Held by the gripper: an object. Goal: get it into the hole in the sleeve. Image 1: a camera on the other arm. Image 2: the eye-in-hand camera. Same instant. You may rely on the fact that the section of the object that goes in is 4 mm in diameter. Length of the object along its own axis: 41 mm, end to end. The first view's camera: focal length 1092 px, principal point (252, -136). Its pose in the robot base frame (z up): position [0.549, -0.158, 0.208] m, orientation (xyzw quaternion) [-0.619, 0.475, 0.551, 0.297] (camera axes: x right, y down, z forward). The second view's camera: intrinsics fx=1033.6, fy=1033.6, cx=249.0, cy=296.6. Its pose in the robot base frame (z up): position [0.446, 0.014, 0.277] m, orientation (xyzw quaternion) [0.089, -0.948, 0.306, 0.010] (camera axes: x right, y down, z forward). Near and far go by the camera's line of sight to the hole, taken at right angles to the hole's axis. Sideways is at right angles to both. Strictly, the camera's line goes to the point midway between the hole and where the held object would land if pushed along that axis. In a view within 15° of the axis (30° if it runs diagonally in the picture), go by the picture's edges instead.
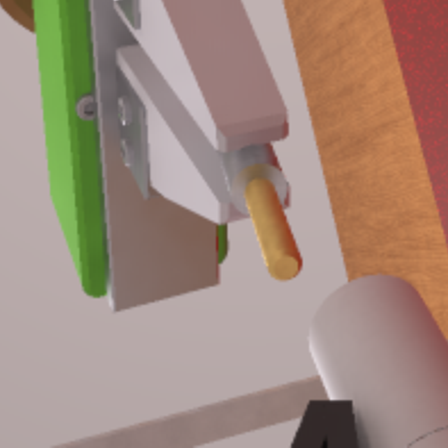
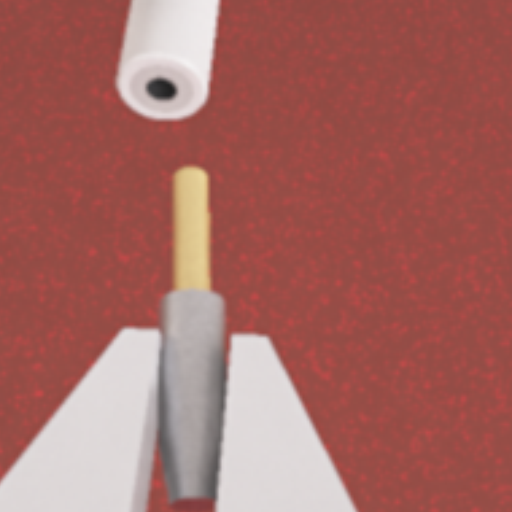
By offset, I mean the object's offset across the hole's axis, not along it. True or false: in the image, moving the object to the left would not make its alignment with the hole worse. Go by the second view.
True
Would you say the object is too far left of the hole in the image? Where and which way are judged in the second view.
No
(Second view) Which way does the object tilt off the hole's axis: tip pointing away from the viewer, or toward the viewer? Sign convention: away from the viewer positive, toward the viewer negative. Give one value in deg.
-3
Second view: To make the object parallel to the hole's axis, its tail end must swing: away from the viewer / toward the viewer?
Toward
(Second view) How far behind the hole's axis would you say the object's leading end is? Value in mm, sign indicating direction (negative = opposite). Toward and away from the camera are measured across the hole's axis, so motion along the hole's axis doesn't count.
-4.1
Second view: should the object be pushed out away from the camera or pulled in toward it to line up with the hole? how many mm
pushed out away from the camera, 4.1 mm
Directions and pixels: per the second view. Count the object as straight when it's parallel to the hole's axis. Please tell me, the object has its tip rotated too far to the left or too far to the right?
Too far to the left.
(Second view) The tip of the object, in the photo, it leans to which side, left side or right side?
left
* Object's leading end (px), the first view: (286, 267)
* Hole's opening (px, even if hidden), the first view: (366, 324)
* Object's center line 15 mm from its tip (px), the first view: (263, 201)
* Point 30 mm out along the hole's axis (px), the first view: (284, 158)
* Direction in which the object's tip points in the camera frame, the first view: [0.16, 0.19, -0.97]
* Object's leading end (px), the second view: (190, 174)
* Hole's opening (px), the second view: (161, 89)
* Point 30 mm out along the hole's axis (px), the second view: (132, 275)
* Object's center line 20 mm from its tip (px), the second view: (191, 322)
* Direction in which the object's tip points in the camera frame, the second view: [-0.04, -0.86, 0.51]
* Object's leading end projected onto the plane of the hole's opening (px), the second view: (203, 72)
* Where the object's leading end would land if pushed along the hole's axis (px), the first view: (333, 379)
